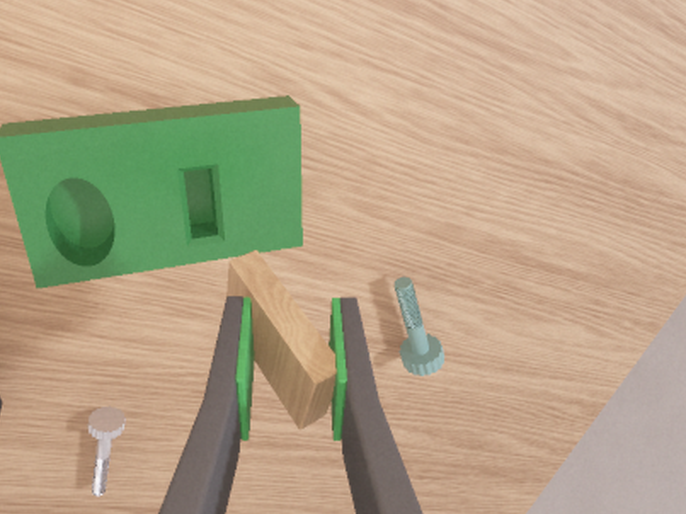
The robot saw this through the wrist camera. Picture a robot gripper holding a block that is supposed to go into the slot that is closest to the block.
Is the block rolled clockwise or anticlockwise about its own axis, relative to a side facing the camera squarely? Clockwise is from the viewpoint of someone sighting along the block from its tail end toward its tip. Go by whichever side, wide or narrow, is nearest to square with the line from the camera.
clockwise

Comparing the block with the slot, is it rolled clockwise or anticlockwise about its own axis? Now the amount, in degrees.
0 degrees

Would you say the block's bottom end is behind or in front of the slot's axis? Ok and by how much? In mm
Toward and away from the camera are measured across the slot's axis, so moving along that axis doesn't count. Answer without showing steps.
4.5 mm behind

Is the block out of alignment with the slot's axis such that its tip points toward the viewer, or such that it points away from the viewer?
toward

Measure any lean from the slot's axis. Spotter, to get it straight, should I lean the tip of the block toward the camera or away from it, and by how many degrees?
Away from the camera, 24°

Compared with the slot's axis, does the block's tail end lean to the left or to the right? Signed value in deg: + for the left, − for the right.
-14

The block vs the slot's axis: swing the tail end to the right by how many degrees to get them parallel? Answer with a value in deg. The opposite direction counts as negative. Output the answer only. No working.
-14
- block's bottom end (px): [239, 283]
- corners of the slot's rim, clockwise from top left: [184, 174], [212, 170], [219, 237], [192, 241]
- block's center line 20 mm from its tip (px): [278, 338]
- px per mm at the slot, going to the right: 3.0
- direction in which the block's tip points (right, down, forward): [-0.54, -0.65, 0.53]
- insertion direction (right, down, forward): [-0.26, -0.44, 0.86]
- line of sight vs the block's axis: 60 degrees
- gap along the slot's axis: 43.3 mm
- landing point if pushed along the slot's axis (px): [215, 215]
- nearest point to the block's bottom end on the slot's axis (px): [223, 274]
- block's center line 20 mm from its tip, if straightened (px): [254, 327]
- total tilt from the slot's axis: 28 degrees
